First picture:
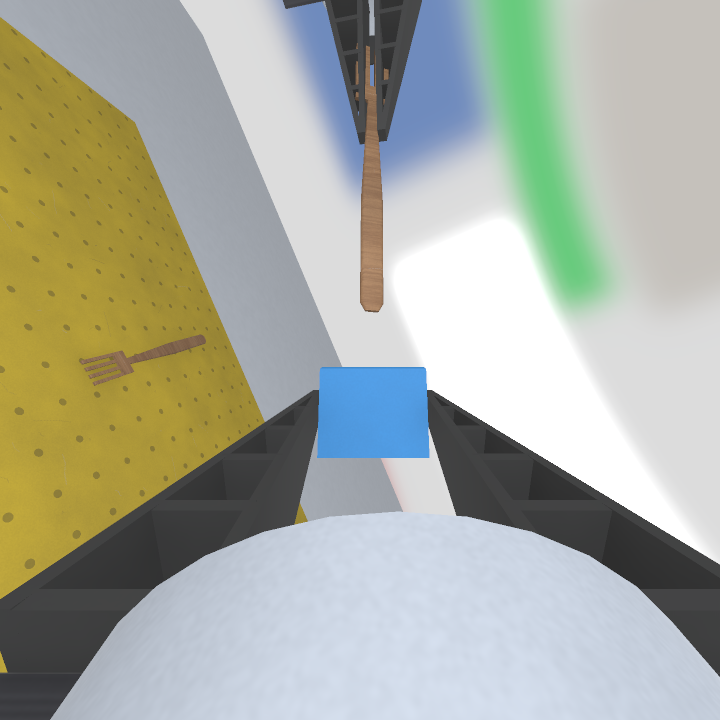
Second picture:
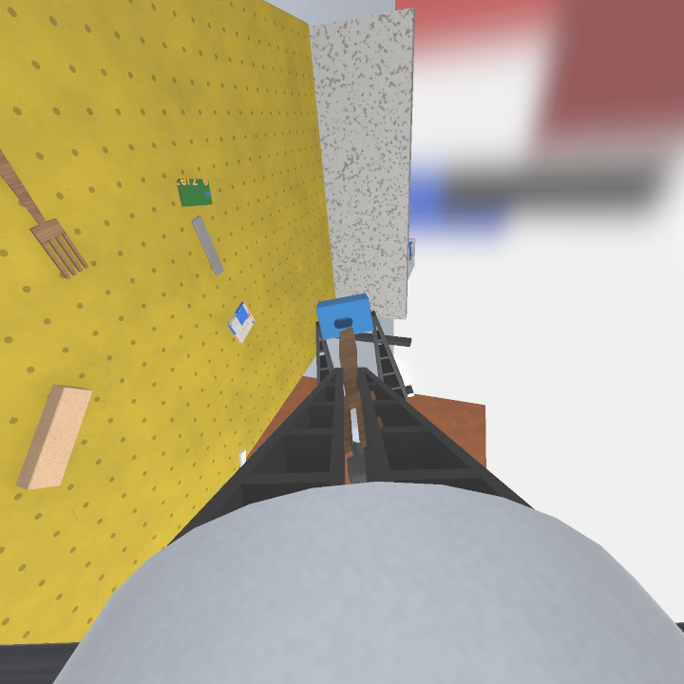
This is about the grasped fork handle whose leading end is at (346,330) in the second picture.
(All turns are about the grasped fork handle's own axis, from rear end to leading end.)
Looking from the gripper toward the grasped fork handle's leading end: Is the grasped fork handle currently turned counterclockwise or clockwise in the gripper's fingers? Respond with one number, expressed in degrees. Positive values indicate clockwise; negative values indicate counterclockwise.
-24
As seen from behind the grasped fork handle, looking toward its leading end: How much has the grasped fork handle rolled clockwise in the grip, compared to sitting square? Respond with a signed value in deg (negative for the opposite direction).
-24
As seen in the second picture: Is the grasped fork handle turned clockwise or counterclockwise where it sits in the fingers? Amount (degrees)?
Counterclockwise, 24 degrees
